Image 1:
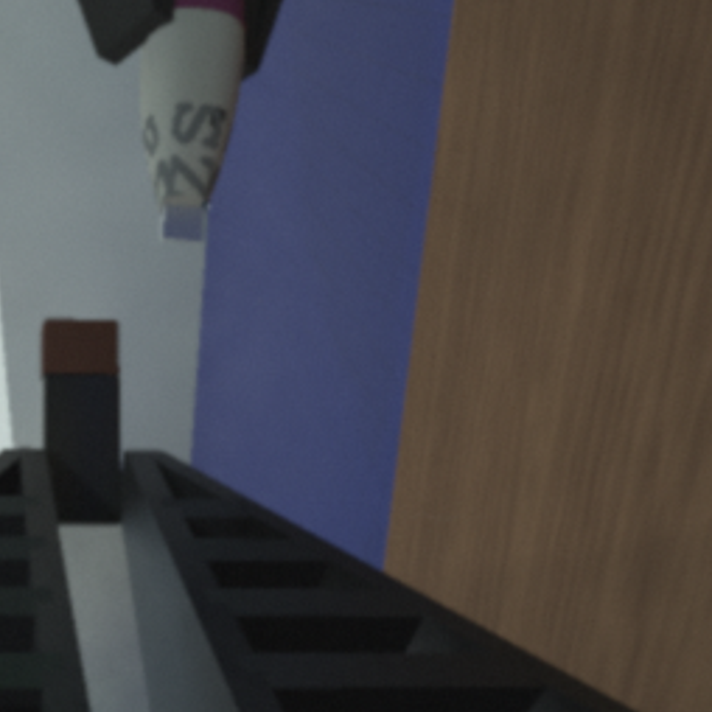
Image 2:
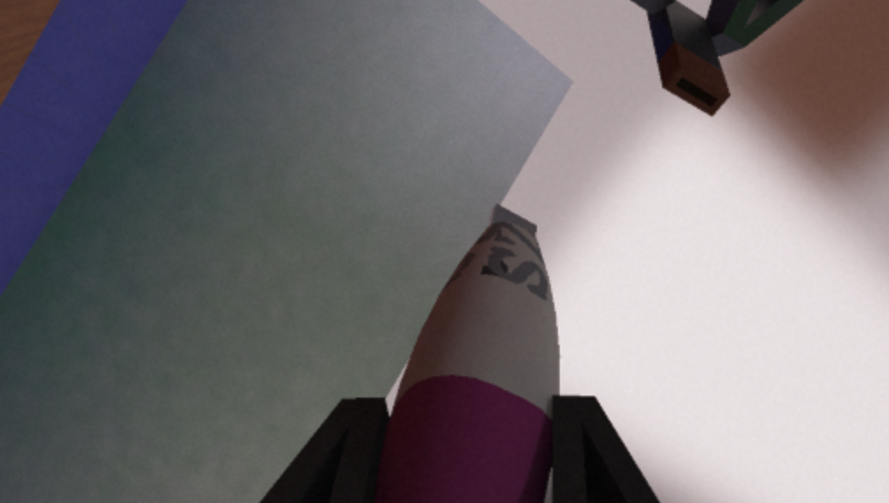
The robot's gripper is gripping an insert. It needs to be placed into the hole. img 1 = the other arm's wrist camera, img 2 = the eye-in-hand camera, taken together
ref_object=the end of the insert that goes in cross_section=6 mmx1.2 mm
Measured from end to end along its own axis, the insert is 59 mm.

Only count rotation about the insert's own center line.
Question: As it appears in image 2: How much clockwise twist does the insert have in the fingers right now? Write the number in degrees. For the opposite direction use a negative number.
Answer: 32
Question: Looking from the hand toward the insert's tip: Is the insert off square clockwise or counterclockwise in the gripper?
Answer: Clockwise
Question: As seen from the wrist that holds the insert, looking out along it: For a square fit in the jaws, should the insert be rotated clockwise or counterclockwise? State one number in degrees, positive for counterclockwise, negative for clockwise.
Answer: 32
